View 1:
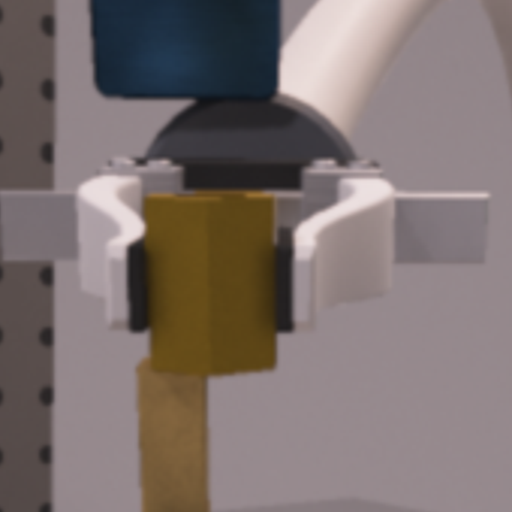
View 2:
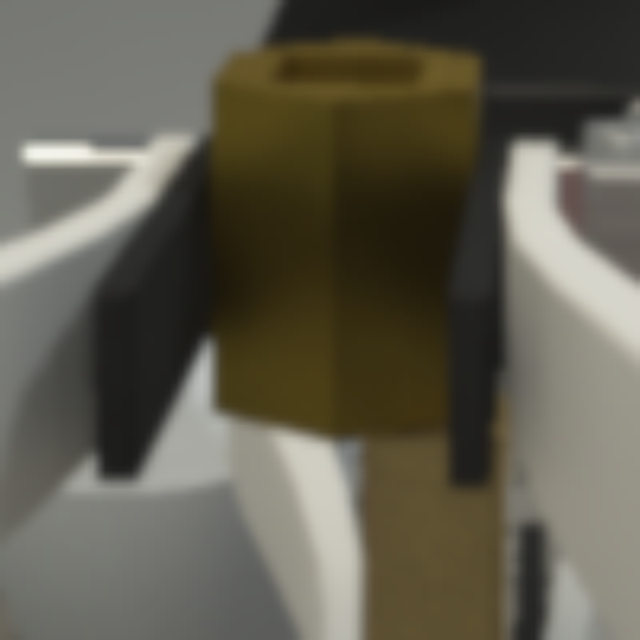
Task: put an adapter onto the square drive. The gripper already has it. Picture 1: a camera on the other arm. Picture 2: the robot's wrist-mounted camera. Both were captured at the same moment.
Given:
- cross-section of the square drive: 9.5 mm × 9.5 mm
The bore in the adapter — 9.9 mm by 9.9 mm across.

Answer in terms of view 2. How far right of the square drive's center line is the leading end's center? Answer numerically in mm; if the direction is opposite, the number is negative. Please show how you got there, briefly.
Leading end at (347, 394), square drive at (436, 414)
Gap along the axis ≈ 0.2 mm
Pushed straight on, it lands at (347, 397)
Its miss has a component of 89.5 px left
Scale that way ≈ 14.52 px/mm
Offset = 89.5 / 14.52 = 6.2 mm
So: -6.2
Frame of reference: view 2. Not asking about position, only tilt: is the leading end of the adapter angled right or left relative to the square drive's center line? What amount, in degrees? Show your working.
Leading end at (347, 394)
20 mm back along its center line: (349, 114)
If it were straight, that would be at (346, 114)
The difference has a component of 2.4 px right
At about 14.76 px/mm, that's 2.4 / 14.76 = 0.2 mm
Its back end leans asin(0.2 / 20) = 1° that way, so its leading end points left
So: Left, 1 deg
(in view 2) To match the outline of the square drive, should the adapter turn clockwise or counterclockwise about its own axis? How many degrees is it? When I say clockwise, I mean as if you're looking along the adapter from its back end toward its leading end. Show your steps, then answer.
Across its leading end, its midline runs from (223, 390) to (471, 398)
Matched to the square drive, that would run from (223, 390) to (471, 398)
So it's rolled about 0°
So: 0 deg
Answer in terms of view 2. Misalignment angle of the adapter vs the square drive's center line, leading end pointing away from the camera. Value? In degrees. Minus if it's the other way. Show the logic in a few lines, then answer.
If it were straight, the adapter would be seen about 71° from end-on
It's seen about 70° from end-on
Its back end leans 71 - 70 = 1° closer to the camera, so its leading end points farther from the camera
So: 1
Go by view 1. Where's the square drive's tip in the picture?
(172, 362)
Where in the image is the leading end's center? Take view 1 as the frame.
(215, 364)
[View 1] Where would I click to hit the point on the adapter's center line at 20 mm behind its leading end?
(211, 219)
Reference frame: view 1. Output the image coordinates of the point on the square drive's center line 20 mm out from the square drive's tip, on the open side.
(168, 219)
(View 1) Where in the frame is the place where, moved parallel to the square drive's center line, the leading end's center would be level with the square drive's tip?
(215, 366)
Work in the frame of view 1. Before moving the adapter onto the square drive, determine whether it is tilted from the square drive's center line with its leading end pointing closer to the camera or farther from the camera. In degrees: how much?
0 deg
